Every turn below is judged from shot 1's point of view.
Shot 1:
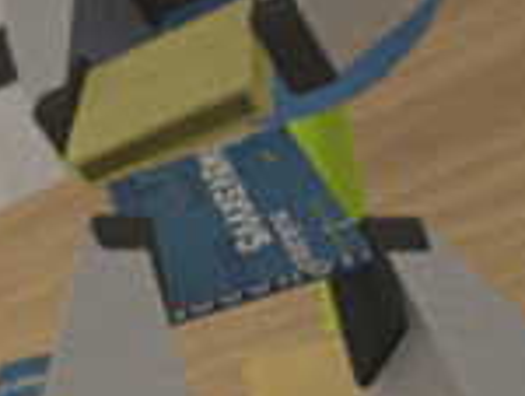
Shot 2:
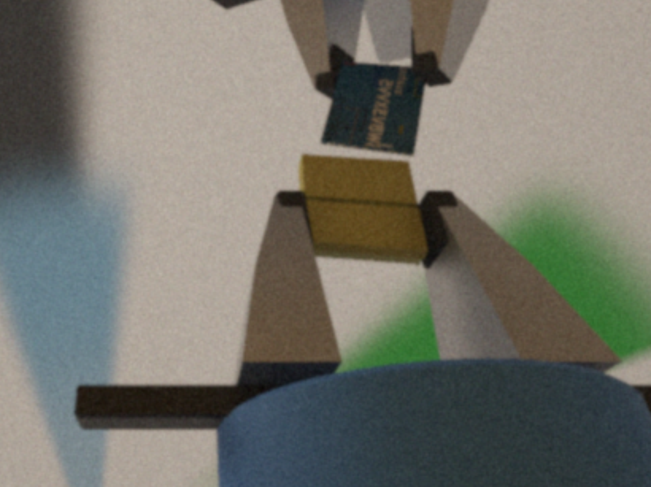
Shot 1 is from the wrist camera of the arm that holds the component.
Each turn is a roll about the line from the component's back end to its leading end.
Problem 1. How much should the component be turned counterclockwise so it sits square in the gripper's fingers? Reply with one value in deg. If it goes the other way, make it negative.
-23
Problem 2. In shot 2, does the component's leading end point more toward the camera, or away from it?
toward
